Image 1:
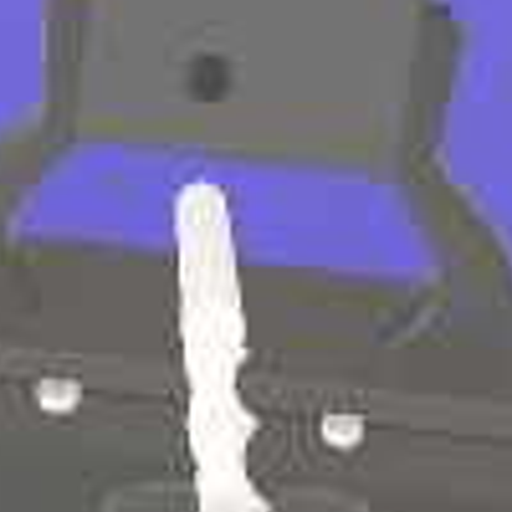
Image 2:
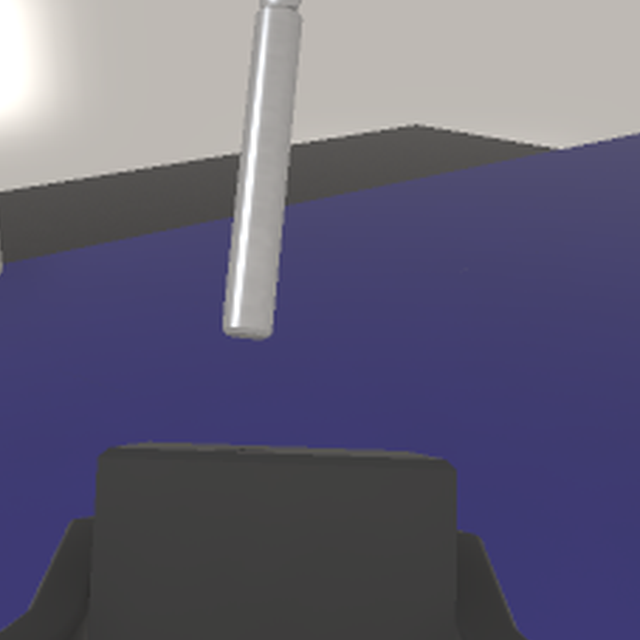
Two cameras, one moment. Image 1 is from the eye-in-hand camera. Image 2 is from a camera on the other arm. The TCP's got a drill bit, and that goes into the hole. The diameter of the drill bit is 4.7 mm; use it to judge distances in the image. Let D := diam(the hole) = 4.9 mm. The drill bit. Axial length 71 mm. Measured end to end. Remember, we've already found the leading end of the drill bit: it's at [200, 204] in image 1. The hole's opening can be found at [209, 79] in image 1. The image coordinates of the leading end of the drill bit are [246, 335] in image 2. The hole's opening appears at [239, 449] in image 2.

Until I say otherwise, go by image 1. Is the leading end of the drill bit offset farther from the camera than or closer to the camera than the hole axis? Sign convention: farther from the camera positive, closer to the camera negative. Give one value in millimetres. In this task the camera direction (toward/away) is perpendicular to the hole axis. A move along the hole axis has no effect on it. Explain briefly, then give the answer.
Image 1: leading end at [200, 204], hole at [209, 79]
Image 2: leading end at [246, 335], hole at [239, 449]
Let g be the gap along the axis, d the offset away from image 1's camera, and s the offset to the right in image 1
s ≈ 0.5 mm
In image 1 it looks 11.8 mm out along the axis: 0.26 g + 0.97 d - 0.01 s = 11.8
In image 2 it looks 10.4 mm out along the axis: 1.0 g - 0.03 d = 10.4
Solving: g = 10.7 mm, d = 9.3 mm
=> 9.3
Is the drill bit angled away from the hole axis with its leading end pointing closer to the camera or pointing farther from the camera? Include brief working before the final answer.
If it were straight, the drill bit would be seen about 20° from end-on
It's seen about 18° from end-on
Its tail end leans 20 - 18 = 2° closer to the camera, so its leading end points farther from the camera
=> Farther
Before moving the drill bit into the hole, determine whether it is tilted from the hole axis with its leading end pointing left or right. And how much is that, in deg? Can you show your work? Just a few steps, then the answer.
Leading end at [200, 204]
50 mm back along its center line: [224, 443]
If it were straight, that would be at [173, 462]
The difference has a component of 48.6 px right
At about 15.49 px/mm, that's 48.6 / 15.49 = 3.1 mm
Its tail end leans asin(3.1 / 50) = 4° that way, so its leading end points left
=> Left, 4 degrees
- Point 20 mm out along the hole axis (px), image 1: [202, 138]
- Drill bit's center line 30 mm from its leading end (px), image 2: [277, 33]
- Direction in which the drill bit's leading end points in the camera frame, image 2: [-0.10, 0.98, -0.15]
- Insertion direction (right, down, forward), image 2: [-0.04, 0.99, -0.11]
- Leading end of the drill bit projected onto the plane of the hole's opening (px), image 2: [242, 452]
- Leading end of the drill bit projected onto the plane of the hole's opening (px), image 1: [204, 169]
